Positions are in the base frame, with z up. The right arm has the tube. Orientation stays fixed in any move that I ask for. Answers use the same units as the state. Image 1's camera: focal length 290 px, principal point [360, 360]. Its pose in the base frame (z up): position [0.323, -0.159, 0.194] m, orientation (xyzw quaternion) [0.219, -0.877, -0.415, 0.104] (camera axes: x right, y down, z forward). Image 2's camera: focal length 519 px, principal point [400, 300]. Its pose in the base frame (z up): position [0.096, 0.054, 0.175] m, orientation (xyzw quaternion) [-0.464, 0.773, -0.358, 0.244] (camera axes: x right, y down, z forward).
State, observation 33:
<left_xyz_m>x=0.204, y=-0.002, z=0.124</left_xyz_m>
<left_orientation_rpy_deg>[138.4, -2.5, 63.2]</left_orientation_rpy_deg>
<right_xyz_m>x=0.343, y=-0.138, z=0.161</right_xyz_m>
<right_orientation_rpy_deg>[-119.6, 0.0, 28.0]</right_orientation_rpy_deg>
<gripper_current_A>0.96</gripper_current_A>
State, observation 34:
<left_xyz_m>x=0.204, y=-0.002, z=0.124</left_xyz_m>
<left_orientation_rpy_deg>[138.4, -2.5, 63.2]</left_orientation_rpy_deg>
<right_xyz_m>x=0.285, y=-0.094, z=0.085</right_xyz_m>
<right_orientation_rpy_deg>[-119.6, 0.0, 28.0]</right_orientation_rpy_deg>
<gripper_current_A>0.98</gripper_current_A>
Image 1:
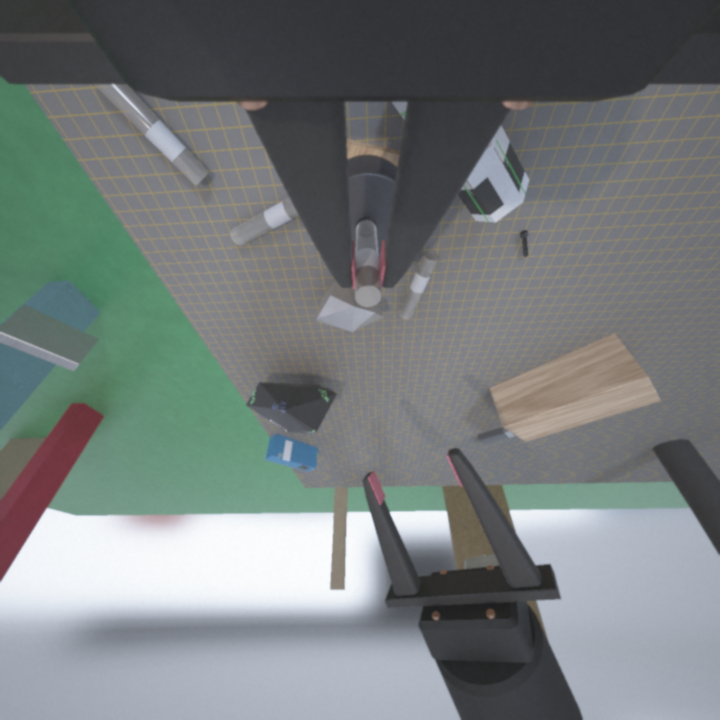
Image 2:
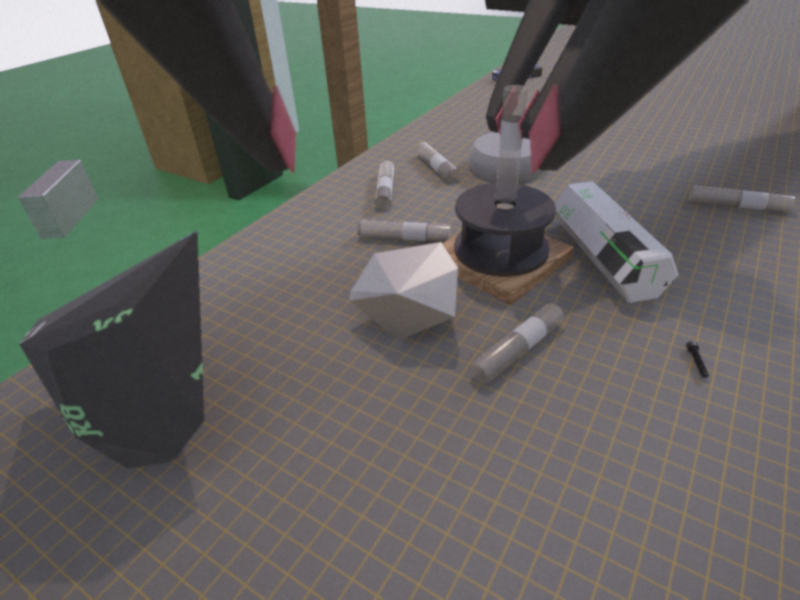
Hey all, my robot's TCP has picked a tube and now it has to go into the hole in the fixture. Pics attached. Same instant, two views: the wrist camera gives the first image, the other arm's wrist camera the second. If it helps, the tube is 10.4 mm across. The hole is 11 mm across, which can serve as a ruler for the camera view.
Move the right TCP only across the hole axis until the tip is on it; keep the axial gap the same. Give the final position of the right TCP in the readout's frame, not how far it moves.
x=0.285, y=-0.094, z=0.085

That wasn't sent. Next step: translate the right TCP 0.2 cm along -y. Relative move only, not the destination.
x=0.000, y=-0.002, z=0.000
